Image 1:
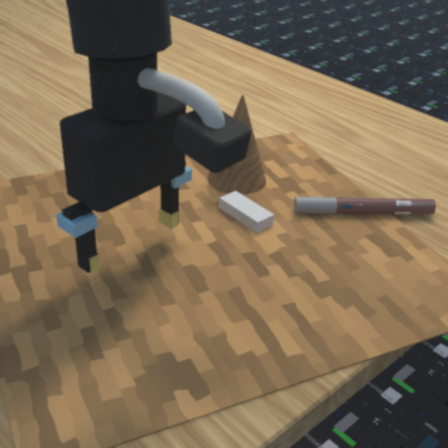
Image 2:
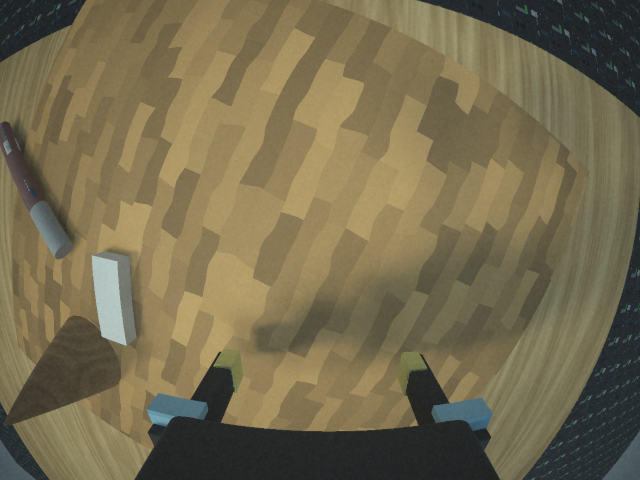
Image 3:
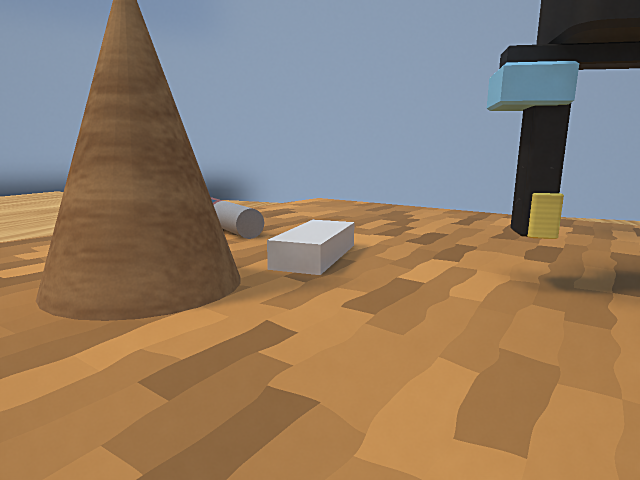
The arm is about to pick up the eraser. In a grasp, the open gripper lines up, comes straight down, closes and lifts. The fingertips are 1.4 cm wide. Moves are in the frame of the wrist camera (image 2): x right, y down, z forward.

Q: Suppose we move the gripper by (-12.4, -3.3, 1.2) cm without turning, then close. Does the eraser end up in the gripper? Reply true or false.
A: true

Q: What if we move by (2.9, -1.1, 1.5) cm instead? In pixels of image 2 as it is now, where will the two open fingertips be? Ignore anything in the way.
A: (300, 336) and (441, 332)
